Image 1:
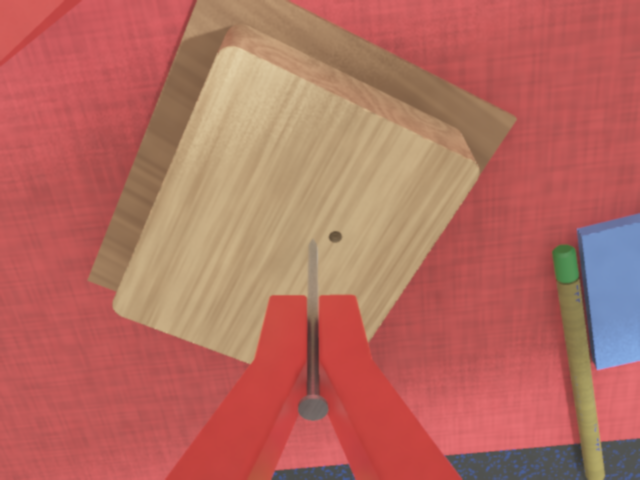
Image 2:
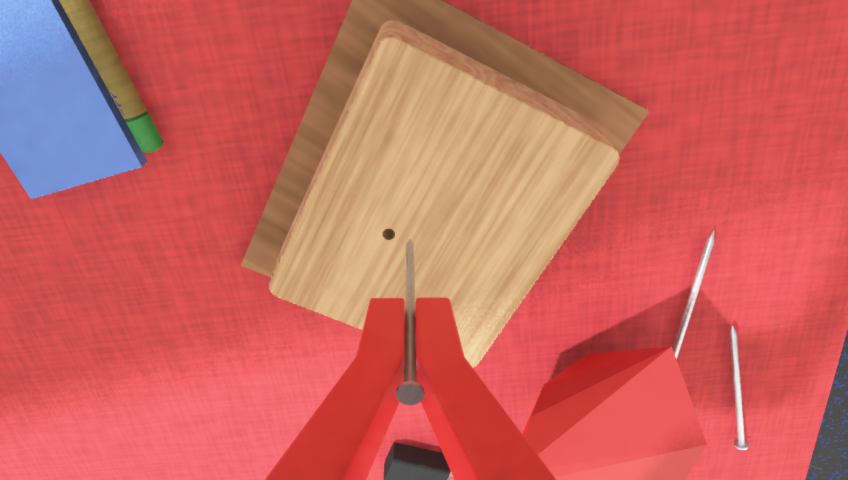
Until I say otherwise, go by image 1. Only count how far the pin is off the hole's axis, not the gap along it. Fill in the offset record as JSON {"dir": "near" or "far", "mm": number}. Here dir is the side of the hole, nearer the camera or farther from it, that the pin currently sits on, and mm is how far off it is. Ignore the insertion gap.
{"dir": "near", "mm": 0.8}
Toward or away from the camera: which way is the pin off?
Toward the camera
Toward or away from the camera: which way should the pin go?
Away from the camera
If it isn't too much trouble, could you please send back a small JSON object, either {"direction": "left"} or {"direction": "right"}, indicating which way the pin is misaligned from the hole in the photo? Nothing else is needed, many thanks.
{"direction": "left"}
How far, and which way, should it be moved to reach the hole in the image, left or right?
6.5 mm right
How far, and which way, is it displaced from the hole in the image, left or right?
6.5 mm left
